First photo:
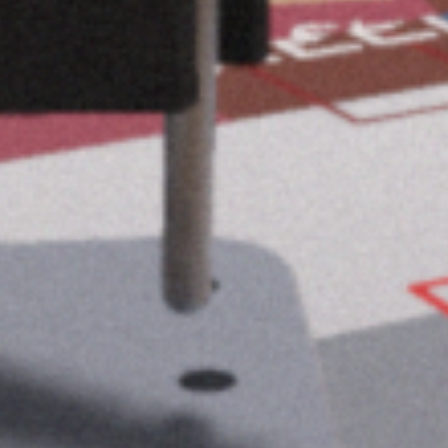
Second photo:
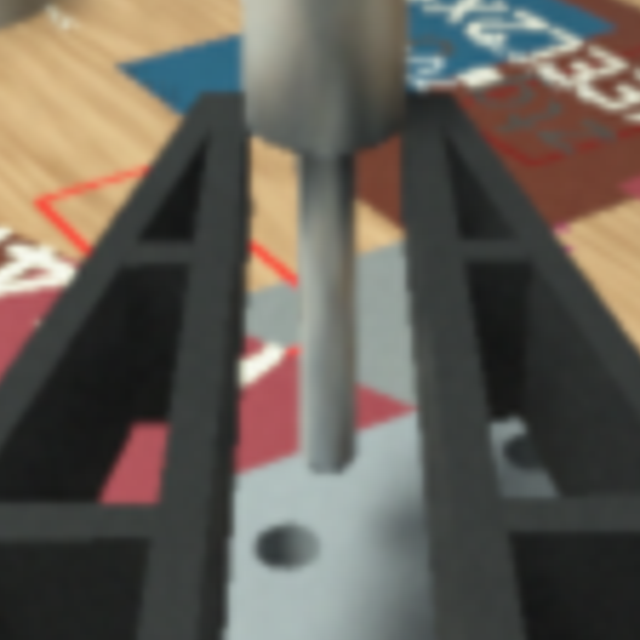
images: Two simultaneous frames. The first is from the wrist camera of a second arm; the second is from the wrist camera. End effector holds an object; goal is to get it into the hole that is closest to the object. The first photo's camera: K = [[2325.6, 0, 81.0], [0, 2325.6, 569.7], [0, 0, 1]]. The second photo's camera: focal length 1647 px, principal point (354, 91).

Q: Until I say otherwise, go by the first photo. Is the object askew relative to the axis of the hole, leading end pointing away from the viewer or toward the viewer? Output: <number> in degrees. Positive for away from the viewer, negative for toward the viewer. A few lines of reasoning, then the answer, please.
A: Leading end at (186, 312)
10 mm back along its center line: (187, 214)
If it were straight, that would be at (184, 214)
The difference has a component of 0.5 px toward the viewer
At about 3.5 px/mm, that's 0.5 / 3.5 = 0.1 mm
Its rear end leans asin(0.1 / 10) = 1° that way, so its leading end points away from the viewer
Answer: 1

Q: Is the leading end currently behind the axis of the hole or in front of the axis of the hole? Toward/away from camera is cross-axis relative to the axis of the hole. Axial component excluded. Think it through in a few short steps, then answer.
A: The first photo: leading end at (186, 312), hole at (207, 380)
The second photo: leading end at (329, 469), hole at (287, 546)
Let g be the gap along the axis, d the offset away from the first photo's camera, and s the offset to the right in the first photo
s ≈ -2.0 mm
In the first photo it looks 6.7 mm out along the axis: 0.92 g + 0.39 d = 6.7
In the second photo it looks 3.8 mm across the axis (right is positive): -0.91 d - 0.41 s = 3.8
Solving: g = 8.7 mm, d = -3.3 mm
Answer: In front

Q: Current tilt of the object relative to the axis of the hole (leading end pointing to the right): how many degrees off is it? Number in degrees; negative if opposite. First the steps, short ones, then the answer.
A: Leading end at (186, 312)
10 mm back along its center line: (187, 214)
If it were straight, that would be at (184, 214)
The difference has a component of 3.4 px to the right
At about 10.53 px/mm, that's 3.4 / 10.53 = 0.3 mm
Its rear end leans asin(0.3 / 10) = 2° that way, so its leading end points to the left
Answer: -2

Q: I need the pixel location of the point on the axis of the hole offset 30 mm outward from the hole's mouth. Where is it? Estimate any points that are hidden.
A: (203, 86)

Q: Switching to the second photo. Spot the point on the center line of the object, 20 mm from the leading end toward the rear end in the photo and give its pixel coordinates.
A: (327, 265)

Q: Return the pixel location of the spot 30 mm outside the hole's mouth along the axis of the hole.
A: (280, 254)

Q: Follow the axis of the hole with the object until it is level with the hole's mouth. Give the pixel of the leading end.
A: (330, 548)

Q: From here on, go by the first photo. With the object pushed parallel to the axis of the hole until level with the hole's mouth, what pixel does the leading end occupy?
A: (187, 394)
